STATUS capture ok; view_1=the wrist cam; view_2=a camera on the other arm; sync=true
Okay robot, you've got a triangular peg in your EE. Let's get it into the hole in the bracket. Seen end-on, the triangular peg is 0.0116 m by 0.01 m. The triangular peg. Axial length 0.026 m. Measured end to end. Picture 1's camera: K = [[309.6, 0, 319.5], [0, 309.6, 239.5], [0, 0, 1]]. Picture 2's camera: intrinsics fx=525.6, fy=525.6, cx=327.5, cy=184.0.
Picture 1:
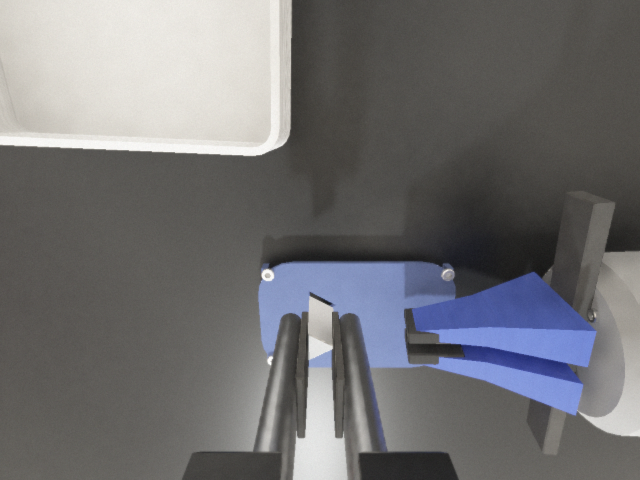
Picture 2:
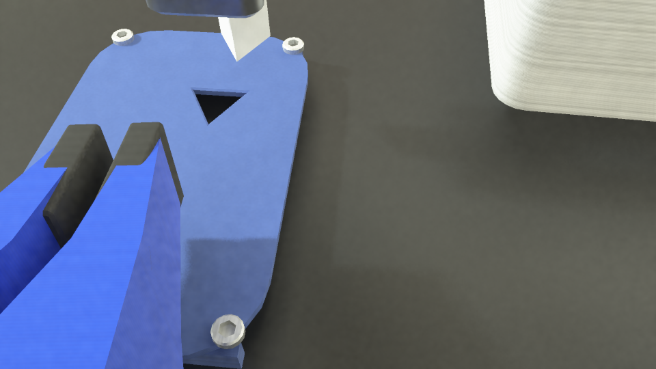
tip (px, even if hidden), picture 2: (243, 44)
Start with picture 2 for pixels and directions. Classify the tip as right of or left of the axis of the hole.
right
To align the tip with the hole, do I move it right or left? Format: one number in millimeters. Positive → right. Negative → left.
-8.9
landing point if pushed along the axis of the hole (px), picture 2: (252, 102)
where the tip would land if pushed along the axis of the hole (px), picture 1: (317, 287)
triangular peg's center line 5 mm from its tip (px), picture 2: (240, 26)
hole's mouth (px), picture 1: (318, 304)
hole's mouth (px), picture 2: (215, 100)
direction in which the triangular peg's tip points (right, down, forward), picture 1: [-0.01, -0.33, 0.94]
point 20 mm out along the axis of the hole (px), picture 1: (317, 329)
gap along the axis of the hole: 17.4 mm
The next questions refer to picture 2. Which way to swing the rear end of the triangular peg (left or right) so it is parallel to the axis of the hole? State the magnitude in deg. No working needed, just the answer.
0°
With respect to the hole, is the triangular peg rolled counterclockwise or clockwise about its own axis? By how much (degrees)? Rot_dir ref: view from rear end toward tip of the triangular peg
0°
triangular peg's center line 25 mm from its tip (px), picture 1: (317, 345)
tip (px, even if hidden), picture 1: (317, 307)
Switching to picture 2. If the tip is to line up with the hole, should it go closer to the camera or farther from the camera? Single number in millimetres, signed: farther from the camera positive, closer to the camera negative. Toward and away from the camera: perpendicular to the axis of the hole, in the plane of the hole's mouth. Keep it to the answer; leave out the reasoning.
+2.9
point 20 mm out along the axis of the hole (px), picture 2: (200, 33)
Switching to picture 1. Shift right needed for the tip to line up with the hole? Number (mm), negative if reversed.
+0.3
